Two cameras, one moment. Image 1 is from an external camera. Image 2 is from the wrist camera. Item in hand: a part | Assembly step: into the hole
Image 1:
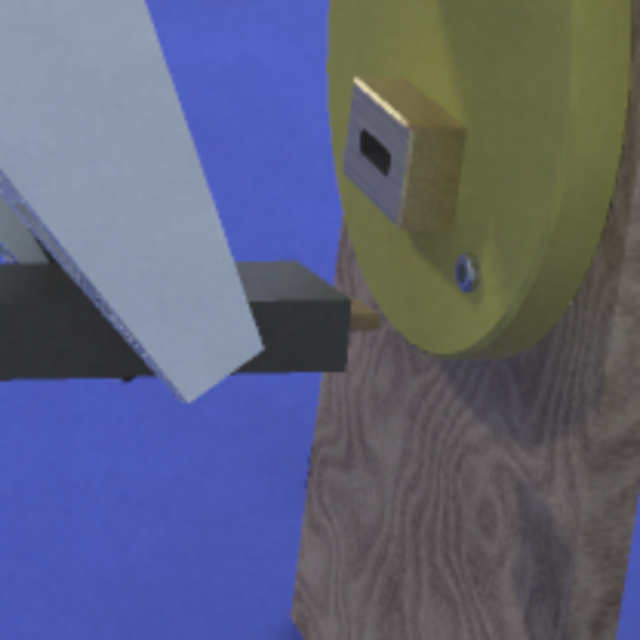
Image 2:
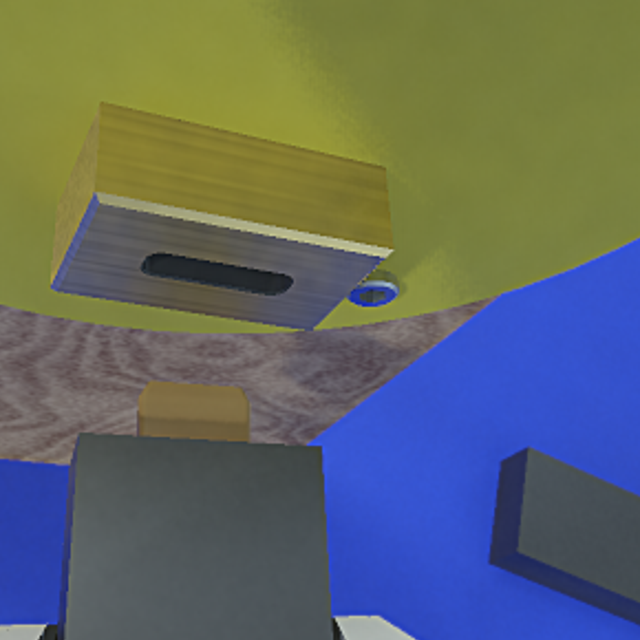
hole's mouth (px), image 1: (374, 152)
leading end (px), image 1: (367, 313)
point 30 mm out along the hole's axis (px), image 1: (109, 149)
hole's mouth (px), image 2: (218, 275)
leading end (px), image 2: (194, 388)
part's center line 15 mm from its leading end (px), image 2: (192, 591)
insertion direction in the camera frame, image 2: [-0.04, -0.88, 0.48]
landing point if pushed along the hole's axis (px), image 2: (194, 386)
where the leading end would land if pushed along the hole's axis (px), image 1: (368, 313)

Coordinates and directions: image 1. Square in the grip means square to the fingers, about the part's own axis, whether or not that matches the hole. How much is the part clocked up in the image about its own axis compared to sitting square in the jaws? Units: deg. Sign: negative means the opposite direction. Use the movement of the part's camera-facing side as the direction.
-11

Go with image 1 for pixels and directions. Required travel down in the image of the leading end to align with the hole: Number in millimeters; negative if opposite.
-17.5

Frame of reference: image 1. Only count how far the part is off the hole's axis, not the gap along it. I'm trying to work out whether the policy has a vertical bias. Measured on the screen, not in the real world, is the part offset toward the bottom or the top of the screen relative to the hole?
Bottom

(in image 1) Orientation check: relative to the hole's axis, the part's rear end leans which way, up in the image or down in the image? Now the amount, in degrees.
0 degrees

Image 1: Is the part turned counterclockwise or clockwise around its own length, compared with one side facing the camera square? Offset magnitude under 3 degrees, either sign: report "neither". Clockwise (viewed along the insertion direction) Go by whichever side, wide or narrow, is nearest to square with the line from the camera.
clockwise

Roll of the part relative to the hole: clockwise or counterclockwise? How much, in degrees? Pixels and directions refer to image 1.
counterclockwise, 8 degrees

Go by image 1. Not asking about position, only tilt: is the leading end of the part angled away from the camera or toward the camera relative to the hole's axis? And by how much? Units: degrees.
0 degrees
